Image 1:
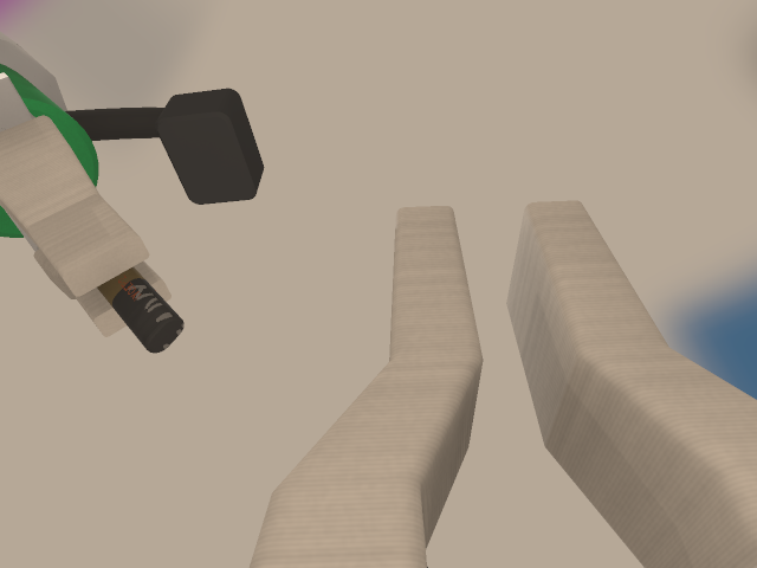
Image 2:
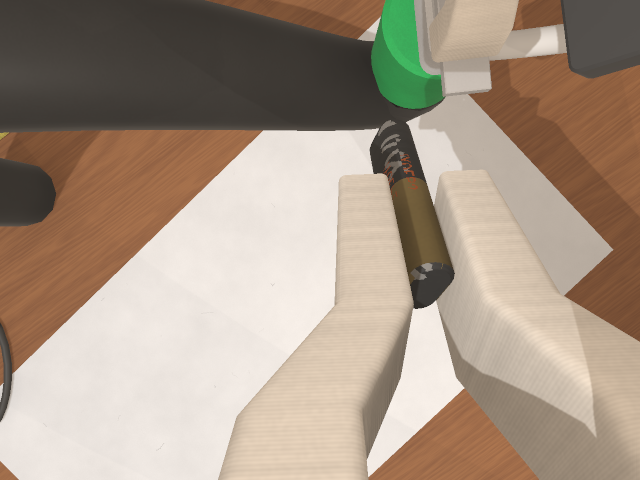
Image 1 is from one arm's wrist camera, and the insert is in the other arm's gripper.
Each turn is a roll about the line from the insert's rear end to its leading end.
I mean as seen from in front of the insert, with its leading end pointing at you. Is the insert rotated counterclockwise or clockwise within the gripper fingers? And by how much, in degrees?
22° counterclockwise
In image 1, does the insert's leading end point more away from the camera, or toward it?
toward
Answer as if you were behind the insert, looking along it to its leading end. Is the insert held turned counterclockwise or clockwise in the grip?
clockwise
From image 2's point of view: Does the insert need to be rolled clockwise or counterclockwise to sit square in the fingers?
counterclockwise
